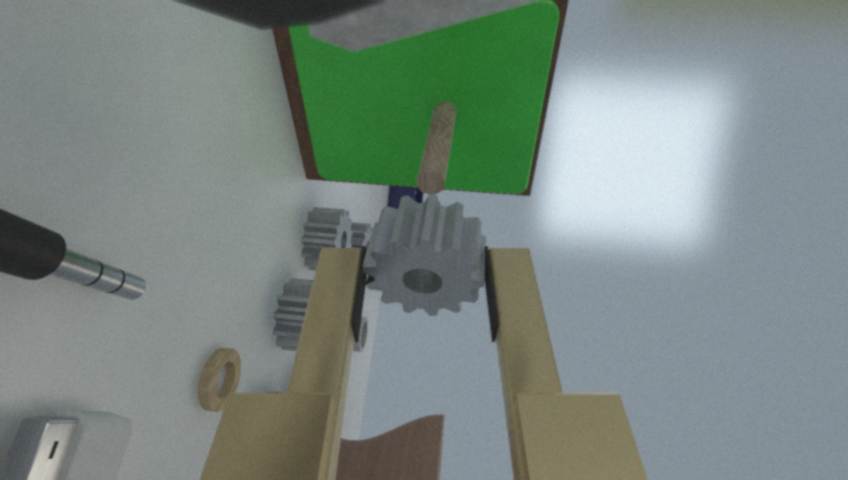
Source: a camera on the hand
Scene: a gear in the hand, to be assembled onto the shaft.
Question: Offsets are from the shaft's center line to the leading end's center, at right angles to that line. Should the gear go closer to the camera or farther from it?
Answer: Closer

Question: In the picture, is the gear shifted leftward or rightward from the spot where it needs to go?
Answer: It's shifted rightward.

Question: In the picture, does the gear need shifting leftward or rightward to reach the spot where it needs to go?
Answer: It needs shifting leftward.

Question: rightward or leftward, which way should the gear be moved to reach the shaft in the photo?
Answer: leftward

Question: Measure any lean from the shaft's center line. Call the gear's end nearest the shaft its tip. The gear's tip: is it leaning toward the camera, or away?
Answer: toward
